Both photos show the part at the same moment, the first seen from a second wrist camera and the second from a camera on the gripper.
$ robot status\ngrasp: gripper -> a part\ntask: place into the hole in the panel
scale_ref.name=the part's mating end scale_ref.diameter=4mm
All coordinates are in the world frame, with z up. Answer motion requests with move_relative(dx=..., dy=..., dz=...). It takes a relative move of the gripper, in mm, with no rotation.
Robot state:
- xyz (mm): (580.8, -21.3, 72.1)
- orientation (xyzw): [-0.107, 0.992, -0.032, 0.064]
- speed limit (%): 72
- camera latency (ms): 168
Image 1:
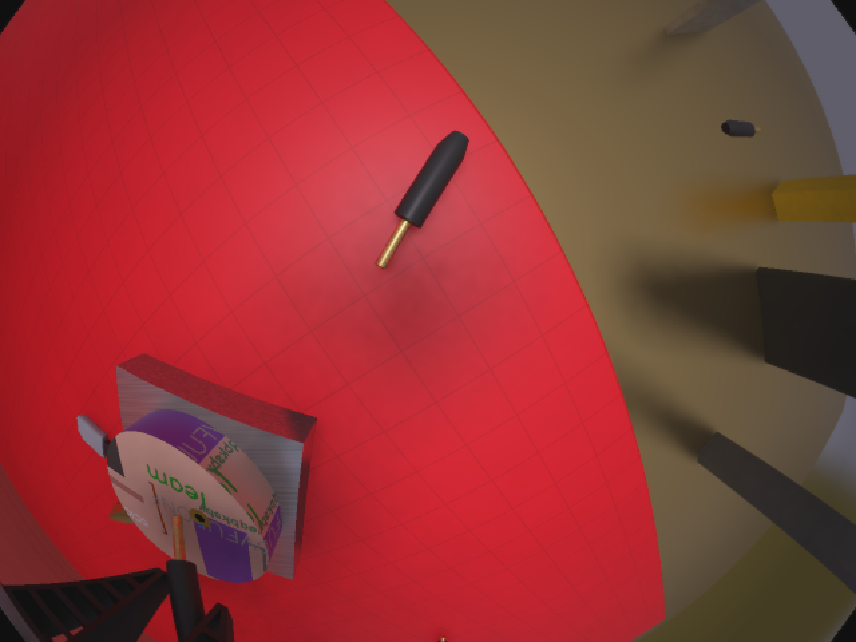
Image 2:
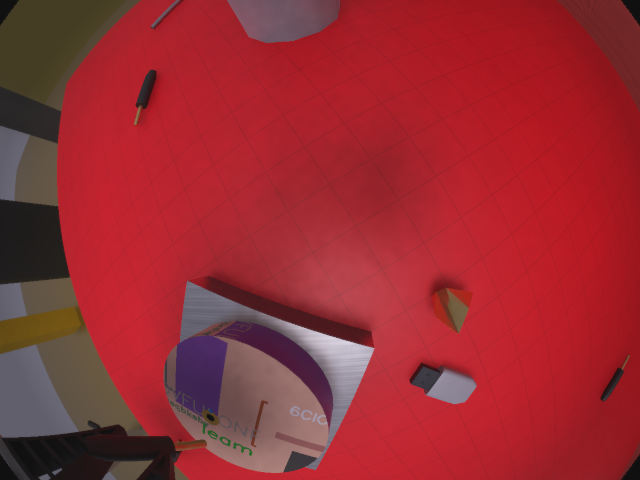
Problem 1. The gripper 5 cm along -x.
move_relative(dx=-50.0, dy=0.0, dz=0.0)

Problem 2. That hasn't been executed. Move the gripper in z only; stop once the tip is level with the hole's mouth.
move_relative(dx=0.0, dy=0.0, dz=-9.8)
